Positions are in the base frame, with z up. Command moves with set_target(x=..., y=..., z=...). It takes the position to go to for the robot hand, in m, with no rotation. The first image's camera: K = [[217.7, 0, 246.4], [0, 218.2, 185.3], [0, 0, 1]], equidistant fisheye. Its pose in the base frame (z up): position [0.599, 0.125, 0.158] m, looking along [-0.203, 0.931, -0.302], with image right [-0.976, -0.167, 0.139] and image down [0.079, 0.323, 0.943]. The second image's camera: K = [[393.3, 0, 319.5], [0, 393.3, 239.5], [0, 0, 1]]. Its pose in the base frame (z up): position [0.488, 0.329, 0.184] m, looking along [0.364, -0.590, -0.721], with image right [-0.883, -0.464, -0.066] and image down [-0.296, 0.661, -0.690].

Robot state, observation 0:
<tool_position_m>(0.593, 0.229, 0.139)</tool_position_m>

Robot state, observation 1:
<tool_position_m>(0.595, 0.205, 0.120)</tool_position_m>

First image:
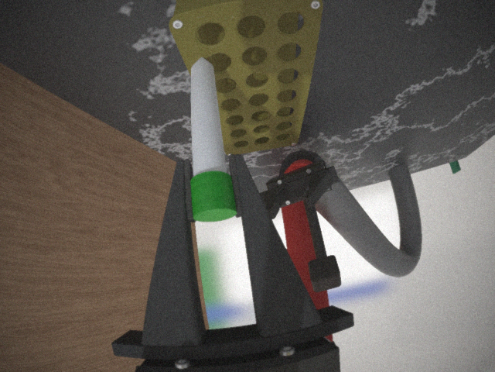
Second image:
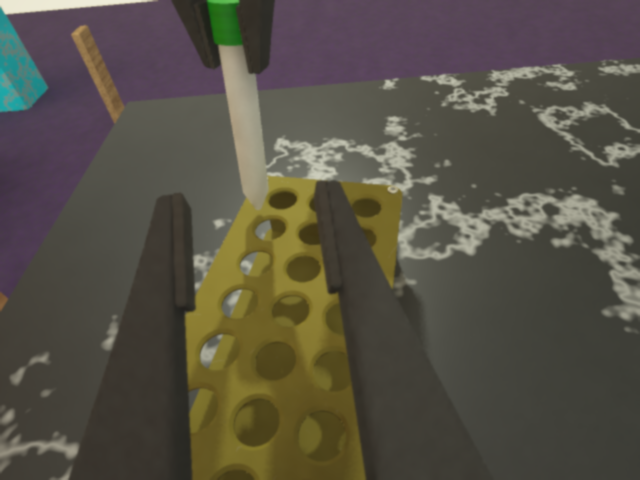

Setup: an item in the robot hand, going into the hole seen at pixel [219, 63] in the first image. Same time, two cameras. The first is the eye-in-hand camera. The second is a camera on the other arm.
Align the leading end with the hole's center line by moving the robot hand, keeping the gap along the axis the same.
set_target(x=0.584, y=0.212, z=0.120)
